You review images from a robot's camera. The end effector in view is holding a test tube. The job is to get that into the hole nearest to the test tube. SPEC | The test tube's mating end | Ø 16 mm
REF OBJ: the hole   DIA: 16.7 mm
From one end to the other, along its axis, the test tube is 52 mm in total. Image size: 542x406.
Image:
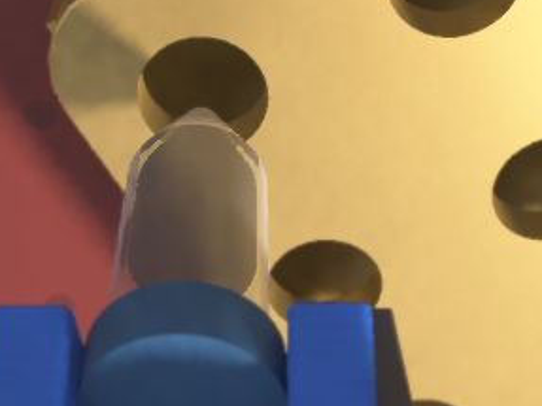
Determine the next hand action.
It's lined up and straight, so push it straight in.
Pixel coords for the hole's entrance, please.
[202, 97]
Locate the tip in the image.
[201, 121]
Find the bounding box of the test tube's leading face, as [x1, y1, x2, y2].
[185, 107, 217, 135]
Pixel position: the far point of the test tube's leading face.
[200, 135]
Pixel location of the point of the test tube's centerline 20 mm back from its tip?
[195, 214]
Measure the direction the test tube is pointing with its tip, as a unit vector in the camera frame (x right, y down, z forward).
[0.00, -0.66, 0.76]
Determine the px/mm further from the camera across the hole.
7.1
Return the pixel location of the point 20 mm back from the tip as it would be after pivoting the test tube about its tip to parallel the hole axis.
[194, 213]
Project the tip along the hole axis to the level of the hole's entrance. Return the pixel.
[203, 97]
